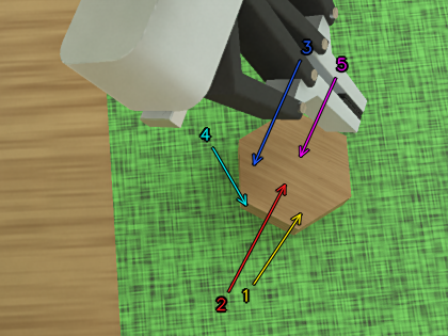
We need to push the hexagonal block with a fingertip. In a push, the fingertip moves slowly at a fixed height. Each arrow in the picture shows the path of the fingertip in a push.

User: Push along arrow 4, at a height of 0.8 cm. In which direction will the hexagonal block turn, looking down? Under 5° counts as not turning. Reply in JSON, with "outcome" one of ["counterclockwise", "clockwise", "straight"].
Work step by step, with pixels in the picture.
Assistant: The push goes from (212, 147) to (245, 204).
In the picture, it goes mostly down.
The center of mass is at (292, 172).
The push's line passes left of the center of mass.
Pushing down, left of the center of mass, turns it counterclockwise.
Answer: {"outcome": "counterclockwise"}
